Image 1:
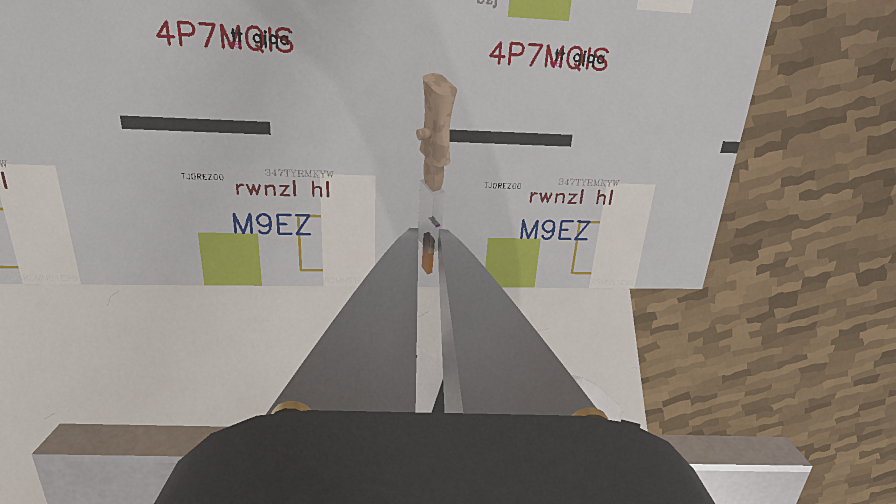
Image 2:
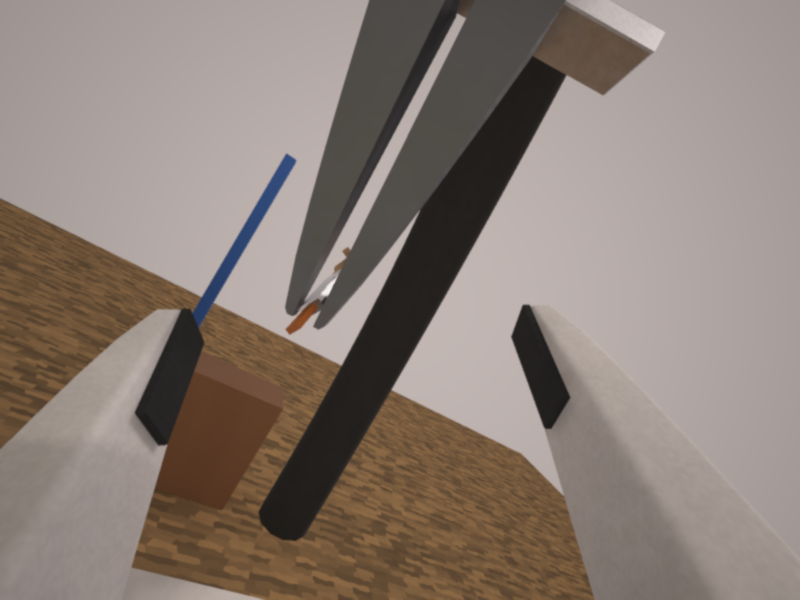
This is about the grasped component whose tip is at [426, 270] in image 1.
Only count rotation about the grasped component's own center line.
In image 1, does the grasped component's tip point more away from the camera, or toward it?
away
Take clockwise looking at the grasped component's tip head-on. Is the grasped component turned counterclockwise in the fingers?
no
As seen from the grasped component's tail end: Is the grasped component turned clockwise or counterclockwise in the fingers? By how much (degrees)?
counterclockwise, 30°
